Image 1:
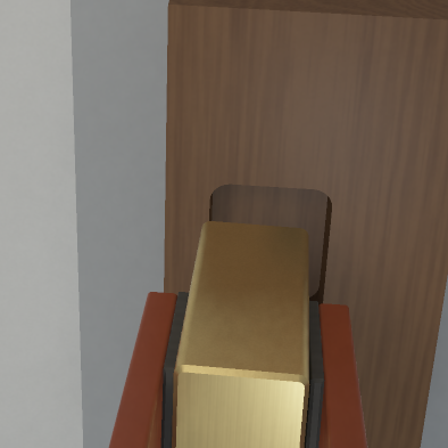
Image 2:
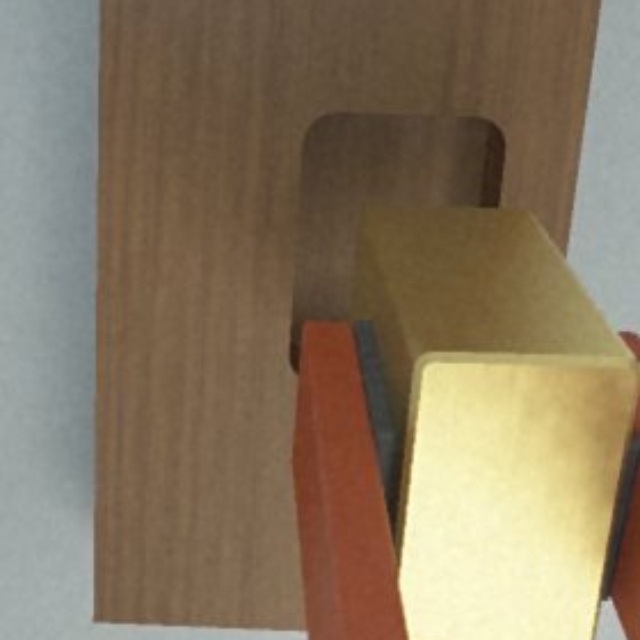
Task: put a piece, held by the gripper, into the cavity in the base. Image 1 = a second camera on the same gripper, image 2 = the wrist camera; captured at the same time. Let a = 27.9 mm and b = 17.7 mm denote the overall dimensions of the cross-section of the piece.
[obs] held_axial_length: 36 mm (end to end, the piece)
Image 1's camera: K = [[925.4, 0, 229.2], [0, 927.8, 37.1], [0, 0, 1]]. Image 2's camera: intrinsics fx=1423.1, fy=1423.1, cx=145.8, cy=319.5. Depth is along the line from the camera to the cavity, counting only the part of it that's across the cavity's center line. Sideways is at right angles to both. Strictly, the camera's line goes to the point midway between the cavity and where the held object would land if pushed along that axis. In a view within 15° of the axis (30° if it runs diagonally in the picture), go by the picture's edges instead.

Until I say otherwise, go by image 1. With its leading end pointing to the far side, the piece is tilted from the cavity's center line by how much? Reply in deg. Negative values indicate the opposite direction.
2
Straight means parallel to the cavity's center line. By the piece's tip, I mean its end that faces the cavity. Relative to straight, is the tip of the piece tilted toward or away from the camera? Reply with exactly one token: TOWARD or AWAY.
AWAY
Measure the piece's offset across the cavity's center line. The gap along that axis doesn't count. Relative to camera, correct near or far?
Far
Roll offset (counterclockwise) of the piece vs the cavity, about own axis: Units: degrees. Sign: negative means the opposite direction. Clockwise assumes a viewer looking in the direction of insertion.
0
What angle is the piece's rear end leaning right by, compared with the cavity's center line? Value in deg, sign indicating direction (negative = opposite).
-1
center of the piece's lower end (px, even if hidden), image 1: (251, 293)
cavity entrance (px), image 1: (267, 261)
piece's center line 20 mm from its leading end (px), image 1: (244, 373)
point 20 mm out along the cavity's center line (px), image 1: (265, 334)
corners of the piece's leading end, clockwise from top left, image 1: (206, 221), (305, 229), (294, 360), (201, 352)
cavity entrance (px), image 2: (394, 255)
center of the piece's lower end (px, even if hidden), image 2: (433, 331)
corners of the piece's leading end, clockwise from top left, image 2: (364, 208), (528, 212), (497, 446), (344, 442)
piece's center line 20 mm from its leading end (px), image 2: (470, 420)
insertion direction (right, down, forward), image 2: [0.04, -0.36, 0.93]
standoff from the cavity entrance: 14.0 mm
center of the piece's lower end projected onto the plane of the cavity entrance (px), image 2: (415, 286)
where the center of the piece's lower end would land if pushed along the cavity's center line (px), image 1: (253, 244)
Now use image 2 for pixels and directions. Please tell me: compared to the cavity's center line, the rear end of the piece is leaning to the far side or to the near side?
far side
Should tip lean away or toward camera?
away
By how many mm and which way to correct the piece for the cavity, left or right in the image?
0.9 mm left
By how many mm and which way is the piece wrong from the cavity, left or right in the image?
0.9 mm right
